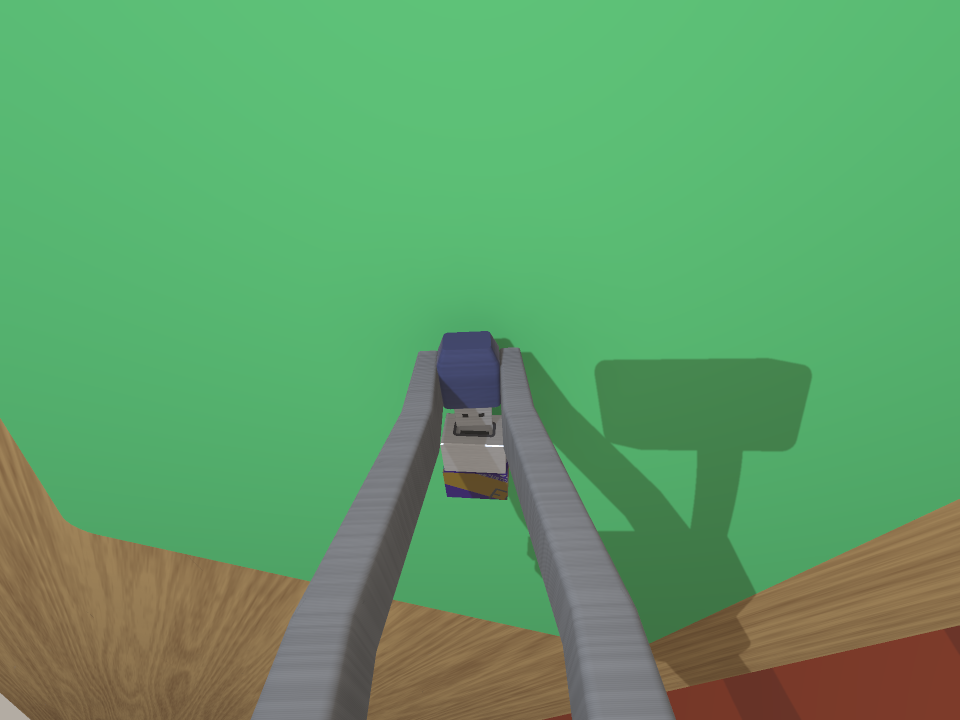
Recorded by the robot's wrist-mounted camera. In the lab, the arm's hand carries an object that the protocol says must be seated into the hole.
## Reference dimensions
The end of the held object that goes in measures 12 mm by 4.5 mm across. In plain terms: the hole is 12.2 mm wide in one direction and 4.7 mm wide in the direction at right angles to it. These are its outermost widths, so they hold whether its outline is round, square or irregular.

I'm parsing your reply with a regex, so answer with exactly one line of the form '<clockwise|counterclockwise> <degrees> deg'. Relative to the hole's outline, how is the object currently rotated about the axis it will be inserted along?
counterclockwise 6 deg
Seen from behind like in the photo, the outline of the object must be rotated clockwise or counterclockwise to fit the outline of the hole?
clockwise
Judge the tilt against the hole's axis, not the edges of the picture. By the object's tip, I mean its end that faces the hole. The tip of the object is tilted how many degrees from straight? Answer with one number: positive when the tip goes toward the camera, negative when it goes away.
-3°
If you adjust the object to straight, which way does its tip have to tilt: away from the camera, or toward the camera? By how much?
Toward the camera, 3 degrees
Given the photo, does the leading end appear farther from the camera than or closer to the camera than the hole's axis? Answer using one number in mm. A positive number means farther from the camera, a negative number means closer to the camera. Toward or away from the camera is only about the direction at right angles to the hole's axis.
2
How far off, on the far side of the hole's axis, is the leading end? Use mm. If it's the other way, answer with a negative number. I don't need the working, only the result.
2
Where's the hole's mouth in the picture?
[474, 428]
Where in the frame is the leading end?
[474, 420]
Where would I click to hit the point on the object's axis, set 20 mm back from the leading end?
[470, 379]
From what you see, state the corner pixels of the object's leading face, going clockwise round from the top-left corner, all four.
[456, 416], [492, 414], [492, 425], [456, 426]
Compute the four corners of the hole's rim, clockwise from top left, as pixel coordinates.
[457, 422], [493, 424], [492, 434], [455, 433]
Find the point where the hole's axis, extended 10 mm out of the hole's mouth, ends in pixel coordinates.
[472, 408]
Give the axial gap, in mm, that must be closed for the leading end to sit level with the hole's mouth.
2 mm
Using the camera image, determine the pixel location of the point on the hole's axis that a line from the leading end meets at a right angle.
[474, 424]
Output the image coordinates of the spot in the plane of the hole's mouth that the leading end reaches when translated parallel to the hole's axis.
[474, 424]
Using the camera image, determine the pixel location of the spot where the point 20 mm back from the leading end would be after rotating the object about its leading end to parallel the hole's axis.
[470, 377]
